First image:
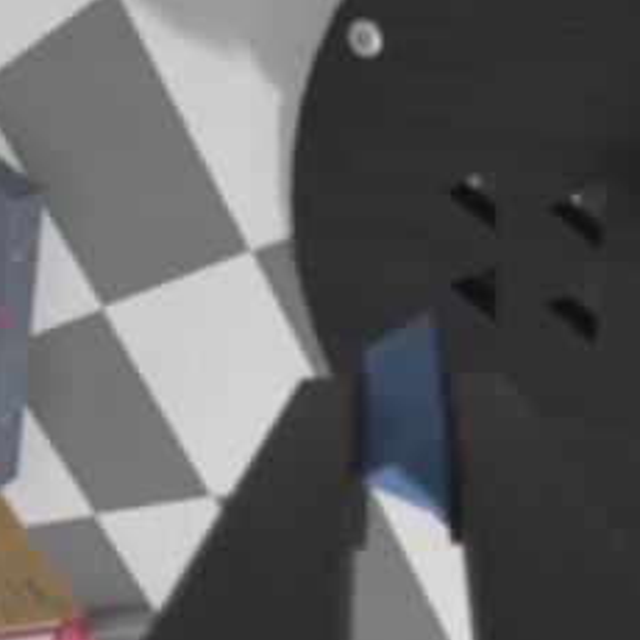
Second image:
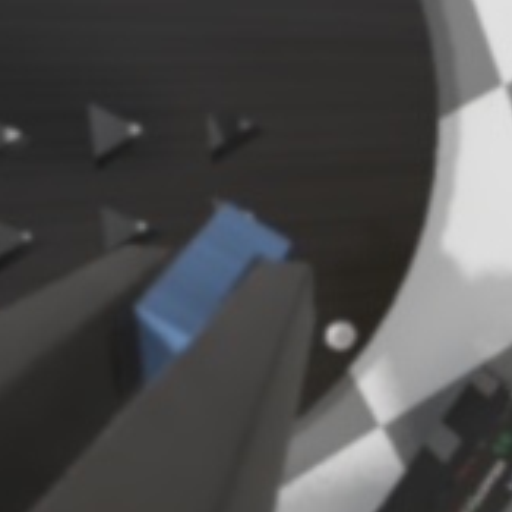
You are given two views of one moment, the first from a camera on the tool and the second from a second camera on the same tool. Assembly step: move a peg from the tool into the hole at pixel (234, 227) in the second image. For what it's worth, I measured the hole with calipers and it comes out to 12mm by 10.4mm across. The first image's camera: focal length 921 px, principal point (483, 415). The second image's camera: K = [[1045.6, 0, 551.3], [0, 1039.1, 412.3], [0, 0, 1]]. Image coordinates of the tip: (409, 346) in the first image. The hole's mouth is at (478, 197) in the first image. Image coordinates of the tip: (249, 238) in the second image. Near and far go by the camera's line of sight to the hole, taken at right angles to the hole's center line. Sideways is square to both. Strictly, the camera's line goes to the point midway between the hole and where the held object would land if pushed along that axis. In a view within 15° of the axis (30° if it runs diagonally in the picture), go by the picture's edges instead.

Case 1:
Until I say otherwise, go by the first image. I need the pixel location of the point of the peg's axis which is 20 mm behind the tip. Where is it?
(413, 407)

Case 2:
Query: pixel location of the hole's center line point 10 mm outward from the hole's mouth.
(452, 215)

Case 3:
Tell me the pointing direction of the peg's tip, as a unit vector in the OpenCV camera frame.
[-0.09, -0.46, 0.88]

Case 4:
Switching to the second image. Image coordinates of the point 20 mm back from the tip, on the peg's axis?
(210, 290)

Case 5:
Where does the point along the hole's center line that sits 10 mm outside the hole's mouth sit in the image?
(249, 242)

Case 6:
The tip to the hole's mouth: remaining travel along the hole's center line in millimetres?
37.9 mm

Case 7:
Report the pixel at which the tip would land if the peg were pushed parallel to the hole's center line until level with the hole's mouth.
(189, 179)

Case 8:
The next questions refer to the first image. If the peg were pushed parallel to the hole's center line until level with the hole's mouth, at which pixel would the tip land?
(517, 256)

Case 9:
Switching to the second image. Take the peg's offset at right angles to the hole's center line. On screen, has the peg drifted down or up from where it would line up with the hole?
Up

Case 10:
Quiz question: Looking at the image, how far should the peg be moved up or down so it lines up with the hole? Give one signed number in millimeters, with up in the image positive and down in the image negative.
-10.6 mm

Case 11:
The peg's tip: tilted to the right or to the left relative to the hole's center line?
right

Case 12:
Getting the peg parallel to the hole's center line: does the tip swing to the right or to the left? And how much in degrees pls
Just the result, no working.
32 degrees left

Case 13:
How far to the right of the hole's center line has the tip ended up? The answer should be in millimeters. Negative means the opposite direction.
-6.7
